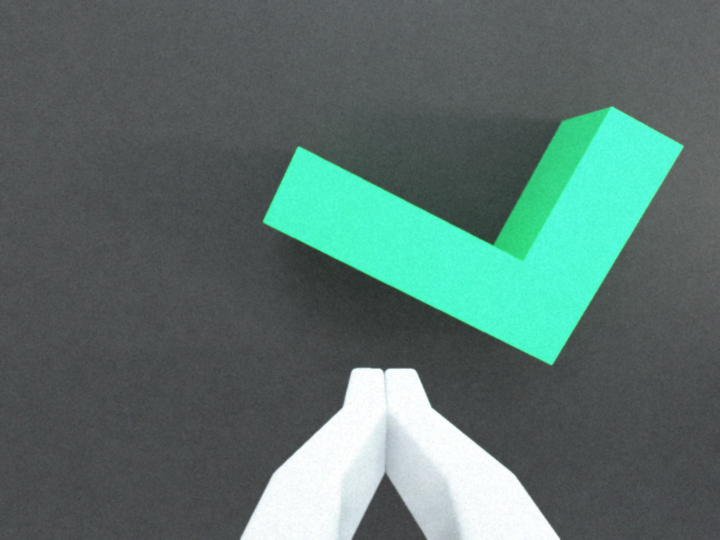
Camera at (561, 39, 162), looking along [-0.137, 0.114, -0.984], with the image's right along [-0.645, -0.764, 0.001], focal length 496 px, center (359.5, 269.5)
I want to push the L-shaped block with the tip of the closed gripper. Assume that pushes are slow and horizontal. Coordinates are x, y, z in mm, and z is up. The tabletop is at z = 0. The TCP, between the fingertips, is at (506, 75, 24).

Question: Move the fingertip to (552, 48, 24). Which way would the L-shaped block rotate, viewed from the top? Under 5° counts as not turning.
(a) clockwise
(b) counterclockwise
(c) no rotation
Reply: a

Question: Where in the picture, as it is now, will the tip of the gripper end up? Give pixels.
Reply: (353, 224)

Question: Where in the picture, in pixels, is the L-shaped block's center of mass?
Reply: (473, 235)
